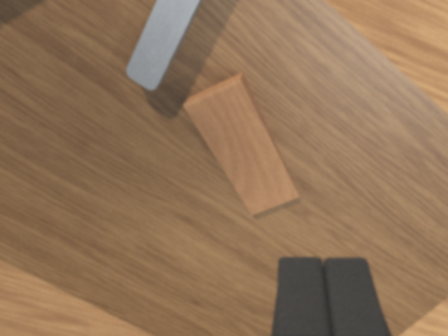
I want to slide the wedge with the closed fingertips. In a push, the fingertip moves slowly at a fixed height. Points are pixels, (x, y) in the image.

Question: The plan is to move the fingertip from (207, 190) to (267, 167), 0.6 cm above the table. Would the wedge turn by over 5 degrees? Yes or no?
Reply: Yes
